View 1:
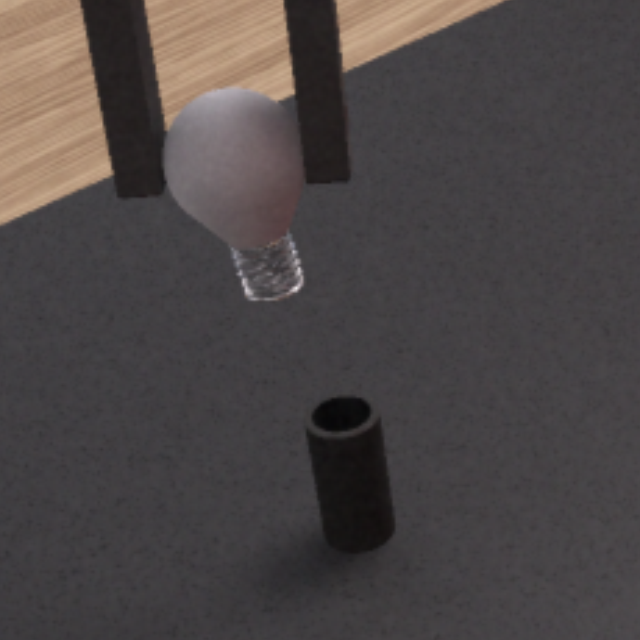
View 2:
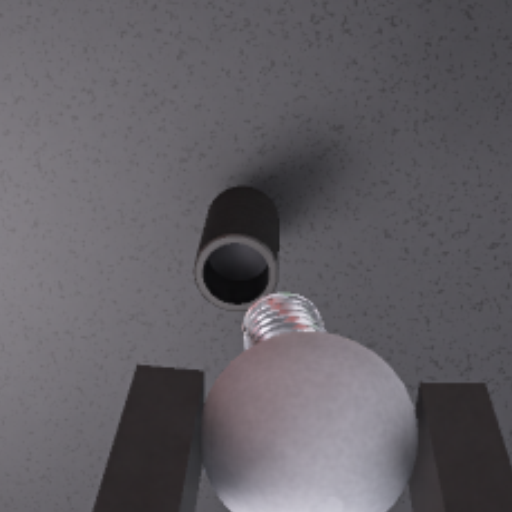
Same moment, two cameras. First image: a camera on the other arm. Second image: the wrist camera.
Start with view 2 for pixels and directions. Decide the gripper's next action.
Tilt the gripped bulb's rear end 7° left and 6° closer to the camera, pivoting on its leading end. Shift the gripped bulb 8.0 mm left and 7.5 mm farther from the camera. Then slide it straight in.

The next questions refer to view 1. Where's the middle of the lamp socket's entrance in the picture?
[341, 413]

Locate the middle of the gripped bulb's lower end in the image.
[275, 289]

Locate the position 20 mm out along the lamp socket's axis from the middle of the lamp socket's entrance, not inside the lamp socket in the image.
[329, 336]

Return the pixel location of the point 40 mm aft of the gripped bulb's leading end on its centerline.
[216, 97]

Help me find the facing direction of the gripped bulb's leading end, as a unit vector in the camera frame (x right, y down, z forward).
[0.19, 0.86, 0.47]

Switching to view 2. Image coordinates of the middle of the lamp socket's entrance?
[236, 274]

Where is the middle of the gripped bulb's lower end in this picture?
[281, 323]

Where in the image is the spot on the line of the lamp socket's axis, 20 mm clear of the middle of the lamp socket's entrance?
[230, 318]

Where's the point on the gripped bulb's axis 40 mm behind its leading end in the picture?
[325, 504]

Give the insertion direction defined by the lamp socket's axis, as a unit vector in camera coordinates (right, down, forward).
[-0.05, -0.12, 0.99]

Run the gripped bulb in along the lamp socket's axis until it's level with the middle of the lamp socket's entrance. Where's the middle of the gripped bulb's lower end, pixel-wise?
[280, 240]

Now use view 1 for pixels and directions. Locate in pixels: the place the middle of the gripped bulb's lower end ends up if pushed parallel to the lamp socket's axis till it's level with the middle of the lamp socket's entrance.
[302, 439]

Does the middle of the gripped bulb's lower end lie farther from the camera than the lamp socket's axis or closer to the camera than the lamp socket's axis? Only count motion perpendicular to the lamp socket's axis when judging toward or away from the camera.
Closer

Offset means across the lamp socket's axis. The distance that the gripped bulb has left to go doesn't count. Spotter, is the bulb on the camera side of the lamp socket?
Yes
